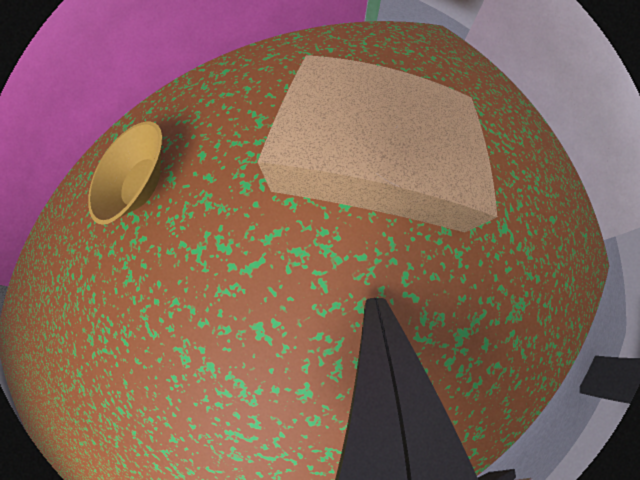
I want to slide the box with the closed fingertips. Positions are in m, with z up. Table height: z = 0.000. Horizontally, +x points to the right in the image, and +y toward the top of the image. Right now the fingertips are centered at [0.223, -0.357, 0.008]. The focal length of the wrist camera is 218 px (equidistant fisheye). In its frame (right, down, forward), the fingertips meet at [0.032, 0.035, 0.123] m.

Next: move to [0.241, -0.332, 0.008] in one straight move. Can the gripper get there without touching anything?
Yes.

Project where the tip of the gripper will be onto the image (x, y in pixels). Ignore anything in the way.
[401, 256]

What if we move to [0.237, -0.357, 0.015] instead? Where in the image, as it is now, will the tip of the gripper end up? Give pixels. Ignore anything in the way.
[402, 299]

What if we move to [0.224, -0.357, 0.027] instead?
[387, 301]
